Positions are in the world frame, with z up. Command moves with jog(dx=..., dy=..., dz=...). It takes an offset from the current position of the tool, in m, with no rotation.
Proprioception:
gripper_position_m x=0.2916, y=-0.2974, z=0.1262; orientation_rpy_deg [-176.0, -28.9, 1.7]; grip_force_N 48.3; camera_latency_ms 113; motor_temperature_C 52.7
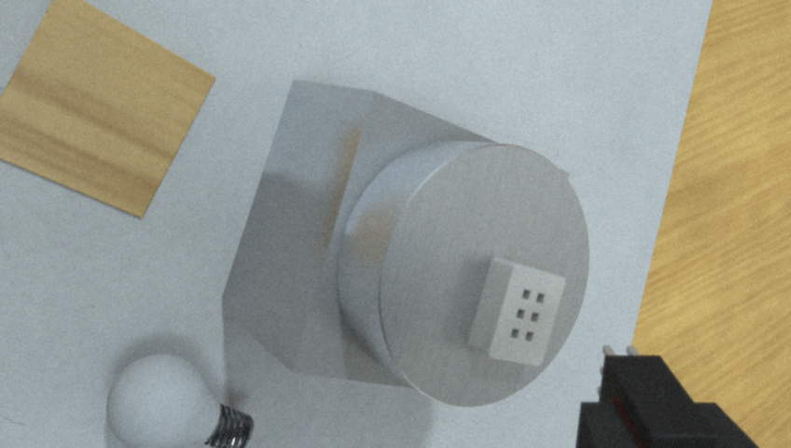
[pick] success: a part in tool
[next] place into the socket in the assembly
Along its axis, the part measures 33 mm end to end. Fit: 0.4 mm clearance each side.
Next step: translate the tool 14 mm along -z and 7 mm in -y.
jog(dx=0.0000, dy=-0.0070, dz=-0.0140)
